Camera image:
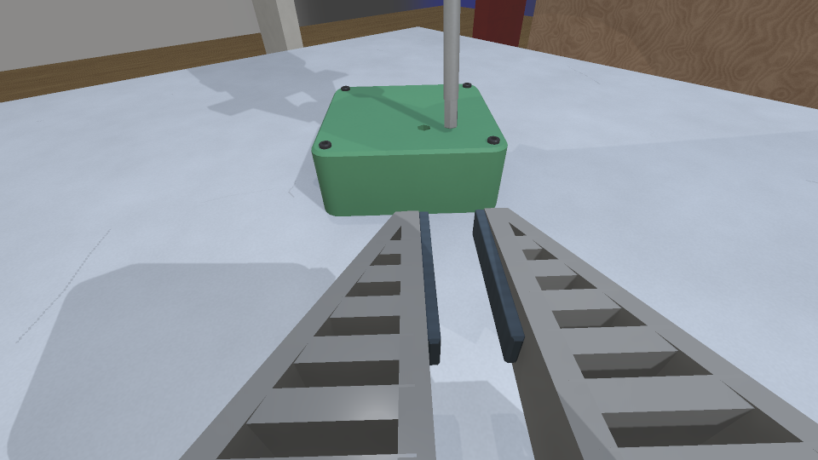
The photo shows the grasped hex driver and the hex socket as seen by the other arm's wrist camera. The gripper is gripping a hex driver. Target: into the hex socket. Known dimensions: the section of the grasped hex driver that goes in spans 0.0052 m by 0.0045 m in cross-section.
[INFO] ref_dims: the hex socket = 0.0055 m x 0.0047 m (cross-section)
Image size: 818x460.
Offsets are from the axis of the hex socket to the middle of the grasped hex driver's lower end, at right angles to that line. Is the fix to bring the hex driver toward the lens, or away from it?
Away from the lens, 3 mm.
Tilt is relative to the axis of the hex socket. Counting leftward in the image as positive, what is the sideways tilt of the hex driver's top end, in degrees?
3.1°
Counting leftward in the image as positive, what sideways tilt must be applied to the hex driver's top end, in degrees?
-3.1°
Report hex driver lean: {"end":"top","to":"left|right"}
{"end":"top","to":"left"}
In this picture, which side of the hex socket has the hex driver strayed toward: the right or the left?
It has strayed toward the right.
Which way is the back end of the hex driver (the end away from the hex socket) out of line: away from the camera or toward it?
Away from the camera
